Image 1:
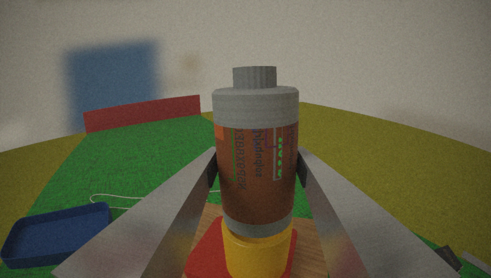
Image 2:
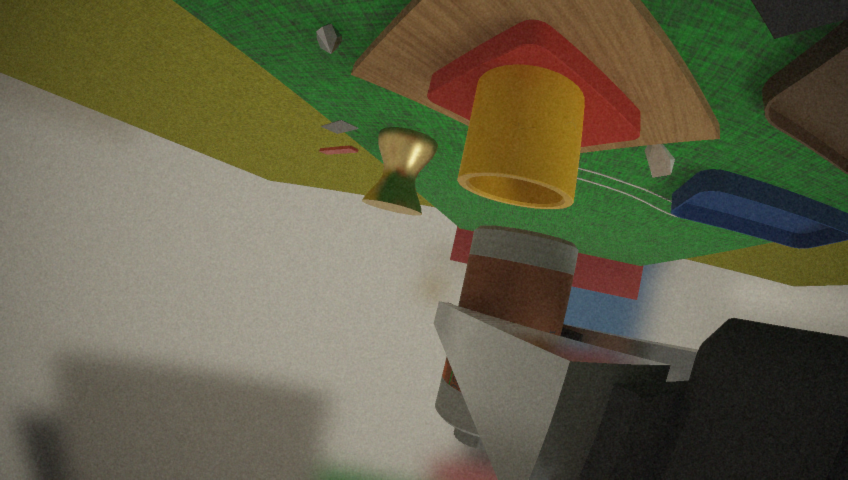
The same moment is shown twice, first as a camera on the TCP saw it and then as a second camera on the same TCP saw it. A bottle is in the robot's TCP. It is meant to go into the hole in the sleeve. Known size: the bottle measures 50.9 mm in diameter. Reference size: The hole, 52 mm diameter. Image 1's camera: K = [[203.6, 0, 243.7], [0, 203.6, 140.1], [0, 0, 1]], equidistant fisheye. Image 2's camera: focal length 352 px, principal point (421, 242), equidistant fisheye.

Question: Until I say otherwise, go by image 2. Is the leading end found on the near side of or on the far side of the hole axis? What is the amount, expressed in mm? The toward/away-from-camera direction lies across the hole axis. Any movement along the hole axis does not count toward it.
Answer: near side, 19.0 mm

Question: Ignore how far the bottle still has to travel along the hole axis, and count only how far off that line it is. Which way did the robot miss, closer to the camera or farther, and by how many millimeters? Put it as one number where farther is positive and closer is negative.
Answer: -19.0 mm
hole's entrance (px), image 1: (257, 221)
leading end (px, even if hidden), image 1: (257, 216)
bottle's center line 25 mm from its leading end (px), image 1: (257, 188)
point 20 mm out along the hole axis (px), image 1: (257, 204)
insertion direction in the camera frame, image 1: [0.03, 0.95, 0.32]
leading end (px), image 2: (527, 236)
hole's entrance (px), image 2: (515, 192)
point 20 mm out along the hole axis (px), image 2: (508, 228)
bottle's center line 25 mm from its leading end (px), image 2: (516, 288)
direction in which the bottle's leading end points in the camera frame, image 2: [0.21, -0.98, 0.04]
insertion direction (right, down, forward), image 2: [0.22, -0.97, 0.05]
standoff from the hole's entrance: 24.5 mm
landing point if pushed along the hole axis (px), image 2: (536, 187)
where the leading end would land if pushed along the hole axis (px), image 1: (257, 238)
